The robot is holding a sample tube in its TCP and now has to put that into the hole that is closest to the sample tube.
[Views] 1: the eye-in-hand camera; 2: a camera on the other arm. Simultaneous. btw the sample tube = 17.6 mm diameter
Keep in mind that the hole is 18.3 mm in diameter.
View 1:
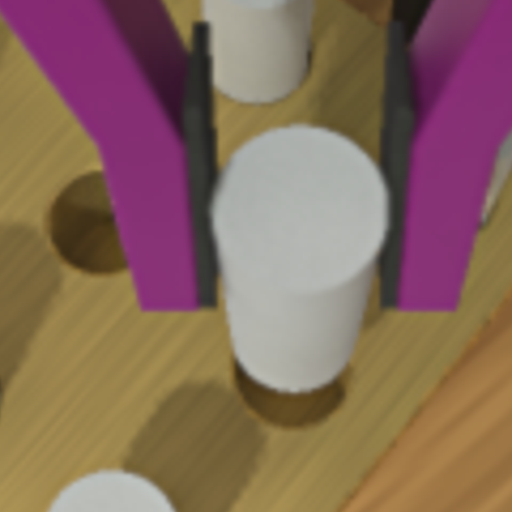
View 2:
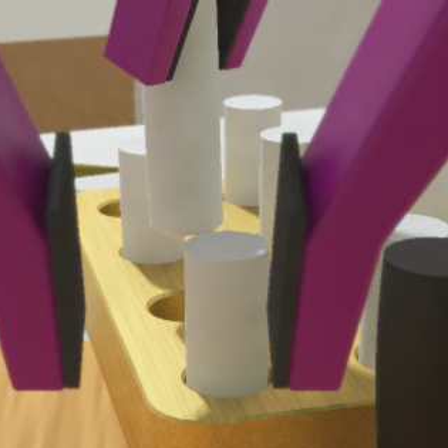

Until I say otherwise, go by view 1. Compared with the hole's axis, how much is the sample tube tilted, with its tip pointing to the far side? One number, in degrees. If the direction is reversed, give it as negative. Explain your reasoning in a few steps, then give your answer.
Tip at (293, 331)
50 mm back along its center line: (299, 221)
If it were straight, that would be at (314, 194)
The difference has a component of 28.9 px to the near side
At about 8.94 px/mm, that's 28.9 / 8.94 = 3.2 mm
Its back end leans asin(3.2 / 50) = 4° that way, so its tip points to the far side
Final answer: 4
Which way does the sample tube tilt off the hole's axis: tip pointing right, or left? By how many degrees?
right, 1°
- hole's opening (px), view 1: (293, 368)
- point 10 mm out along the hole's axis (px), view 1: (296, 351)
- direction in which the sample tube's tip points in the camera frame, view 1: [-0.01, 0.28, 0.96]
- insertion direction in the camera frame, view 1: [-0.05, 0.34, 0.94]
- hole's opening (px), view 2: (185, 305)
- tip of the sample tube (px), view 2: (186, 226)
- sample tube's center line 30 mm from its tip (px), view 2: (181, 100)
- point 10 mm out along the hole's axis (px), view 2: (185, 267)
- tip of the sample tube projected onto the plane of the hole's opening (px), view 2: (187, 304)
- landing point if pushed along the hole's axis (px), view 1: (288, 368)
